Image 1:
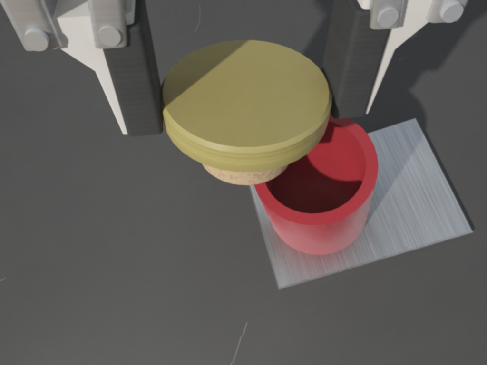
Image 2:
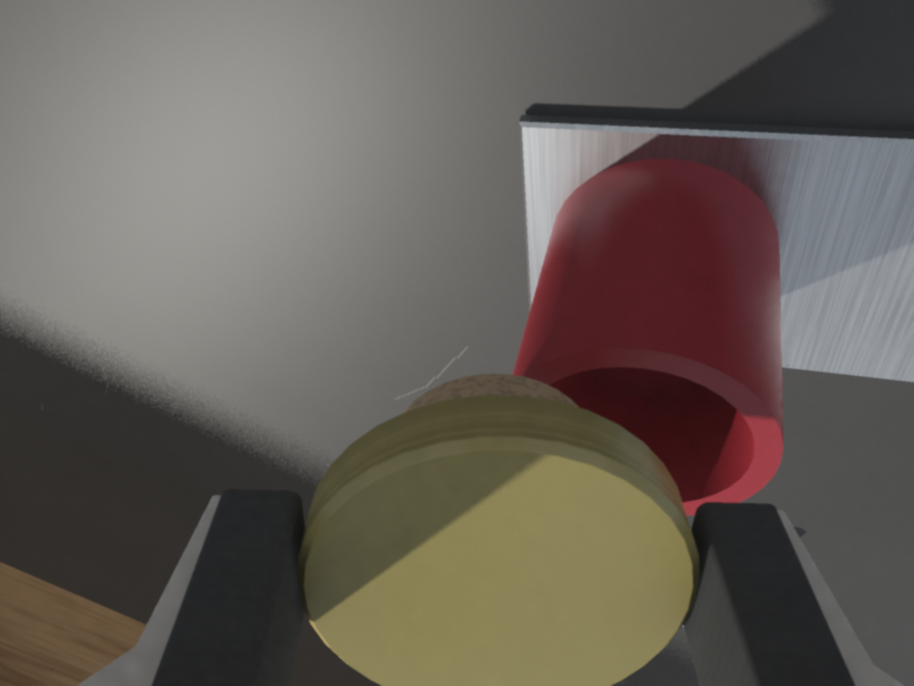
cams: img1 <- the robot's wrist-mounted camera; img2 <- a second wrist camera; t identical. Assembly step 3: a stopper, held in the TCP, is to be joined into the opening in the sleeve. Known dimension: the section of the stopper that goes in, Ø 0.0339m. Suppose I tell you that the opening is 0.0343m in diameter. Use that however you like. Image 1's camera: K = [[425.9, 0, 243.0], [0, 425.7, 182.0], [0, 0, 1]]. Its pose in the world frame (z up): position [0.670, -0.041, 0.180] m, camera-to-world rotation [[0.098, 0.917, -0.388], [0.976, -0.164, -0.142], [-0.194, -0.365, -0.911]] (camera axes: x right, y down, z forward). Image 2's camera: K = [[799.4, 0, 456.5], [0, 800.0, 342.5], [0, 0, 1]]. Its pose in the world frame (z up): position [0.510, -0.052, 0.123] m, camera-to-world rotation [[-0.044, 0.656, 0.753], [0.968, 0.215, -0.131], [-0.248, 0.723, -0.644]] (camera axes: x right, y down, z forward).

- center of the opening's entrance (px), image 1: [312, 164]
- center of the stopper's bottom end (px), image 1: [245, 148]
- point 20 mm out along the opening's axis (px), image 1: [309, 137]
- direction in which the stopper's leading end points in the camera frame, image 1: [0.00, 0.63, 0.78]
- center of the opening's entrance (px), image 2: [636, 441]
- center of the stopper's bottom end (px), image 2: [492, 459]
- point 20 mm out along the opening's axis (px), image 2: [620, 558]
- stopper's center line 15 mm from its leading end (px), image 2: [495, 537]
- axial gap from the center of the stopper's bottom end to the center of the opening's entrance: 12.0 mm
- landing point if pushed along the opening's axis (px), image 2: [509, 395]
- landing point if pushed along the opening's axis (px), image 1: [252, 163]

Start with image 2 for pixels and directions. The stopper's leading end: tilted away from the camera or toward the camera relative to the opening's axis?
away

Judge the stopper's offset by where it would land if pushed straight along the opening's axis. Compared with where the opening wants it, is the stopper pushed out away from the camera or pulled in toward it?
Pulled in

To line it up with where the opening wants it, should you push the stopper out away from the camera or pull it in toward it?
Push out

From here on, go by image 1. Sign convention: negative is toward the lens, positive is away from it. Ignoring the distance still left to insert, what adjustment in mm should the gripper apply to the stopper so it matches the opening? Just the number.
-6.5
